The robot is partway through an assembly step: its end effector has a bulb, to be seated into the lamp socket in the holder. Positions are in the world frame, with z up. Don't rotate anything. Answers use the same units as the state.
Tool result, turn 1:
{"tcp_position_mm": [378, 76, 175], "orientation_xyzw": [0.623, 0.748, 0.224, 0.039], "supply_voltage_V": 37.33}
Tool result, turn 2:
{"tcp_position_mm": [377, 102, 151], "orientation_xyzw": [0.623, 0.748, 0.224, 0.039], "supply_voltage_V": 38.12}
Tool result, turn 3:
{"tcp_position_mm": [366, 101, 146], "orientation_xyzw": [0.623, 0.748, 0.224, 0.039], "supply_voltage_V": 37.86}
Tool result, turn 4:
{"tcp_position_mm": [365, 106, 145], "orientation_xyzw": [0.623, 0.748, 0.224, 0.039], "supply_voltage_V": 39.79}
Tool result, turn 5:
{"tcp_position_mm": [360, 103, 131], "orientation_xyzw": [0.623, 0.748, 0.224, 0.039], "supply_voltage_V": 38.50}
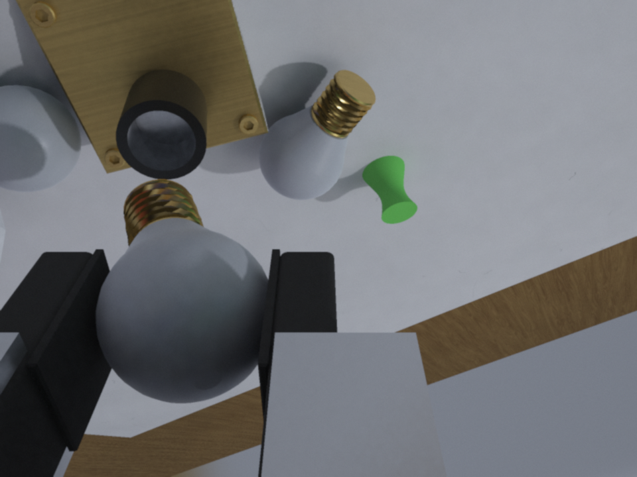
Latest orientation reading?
[0.623, 0.748, 0.224, 0.039]
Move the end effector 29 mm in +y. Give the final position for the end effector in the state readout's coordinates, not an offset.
[360, 132, 131]
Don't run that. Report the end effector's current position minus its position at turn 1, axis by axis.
[-18, 27, -44]
